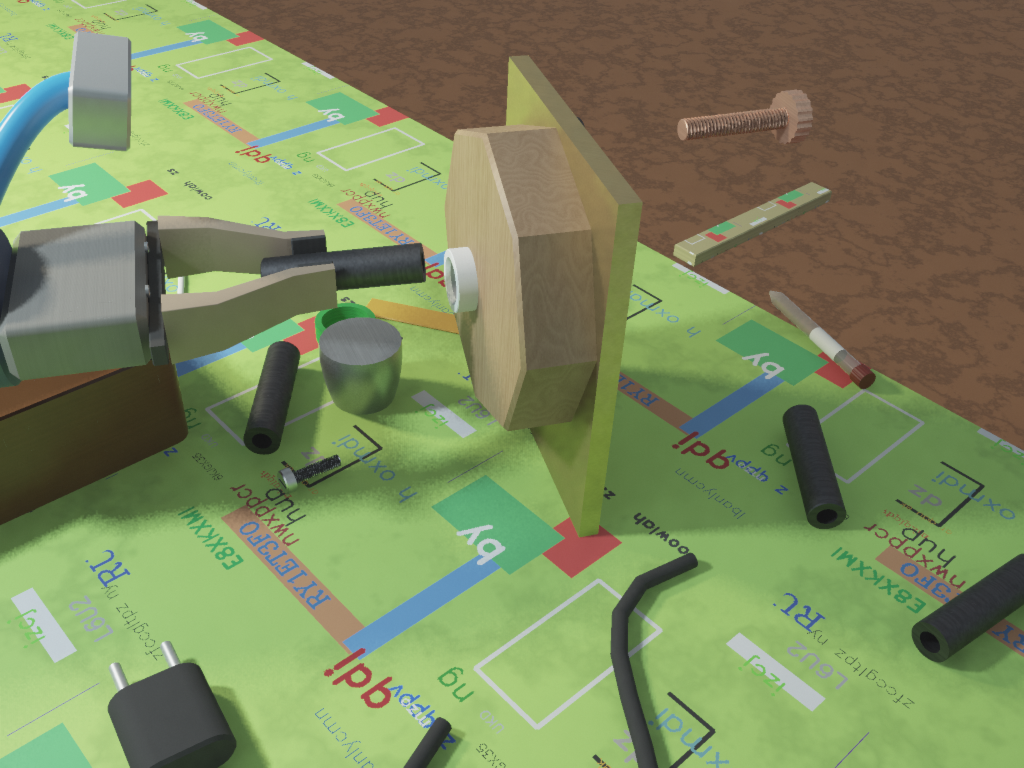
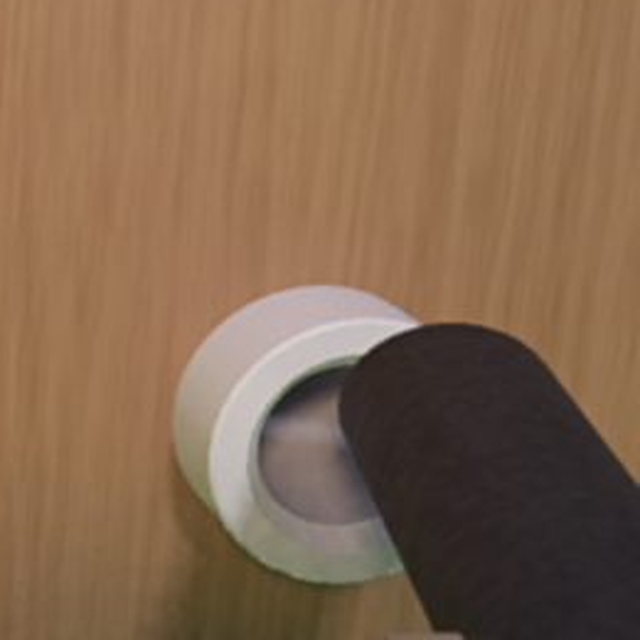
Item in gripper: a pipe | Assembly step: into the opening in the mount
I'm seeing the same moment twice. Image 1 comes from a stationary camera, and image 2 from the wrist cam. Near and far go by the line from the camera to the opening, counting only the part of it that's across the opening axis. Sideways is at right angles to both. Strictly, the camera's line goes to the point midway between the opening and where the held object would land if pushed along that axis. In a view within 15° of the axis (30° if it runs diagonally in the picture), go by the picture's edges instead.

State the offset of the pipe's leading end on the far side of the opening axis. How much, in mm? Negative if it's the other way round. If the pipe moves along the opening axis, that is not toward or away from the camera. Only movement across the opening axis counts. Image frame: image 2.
-6.9
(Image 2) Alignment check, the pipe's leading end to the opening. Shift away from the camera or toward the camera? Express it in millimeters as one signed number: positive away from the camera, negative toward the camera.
6.9
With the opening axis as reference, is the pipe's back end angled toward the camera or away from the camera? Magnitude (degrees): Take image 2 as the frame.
Toward, 6°
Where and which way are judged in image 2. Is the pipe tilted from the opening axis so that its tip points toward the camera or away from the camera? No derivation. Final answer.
Away
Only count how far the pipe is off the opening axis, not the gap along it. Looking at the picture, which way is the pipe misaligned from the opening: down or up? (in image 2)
Up
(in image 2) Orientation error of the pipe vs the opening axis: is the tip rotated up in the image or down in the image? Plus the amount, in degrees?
Up, 15°
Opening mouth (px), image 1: (450, 281)
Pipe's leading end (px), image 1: (423, 262)
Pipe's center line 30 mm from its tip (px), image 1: (353, 269)
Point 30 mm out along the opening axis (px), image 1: (382, 289)
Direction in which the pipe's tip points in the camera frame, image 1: [1.00, -0.09, -0.04]
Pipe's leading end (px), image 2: (446, 409)
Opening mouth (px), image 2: (355, 455)
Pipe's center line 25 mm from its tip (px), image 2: (569, 613)
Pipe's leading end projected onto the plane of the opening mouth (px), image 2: (366, 350)
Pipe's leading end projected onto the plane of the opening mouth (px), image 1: (450, 259)
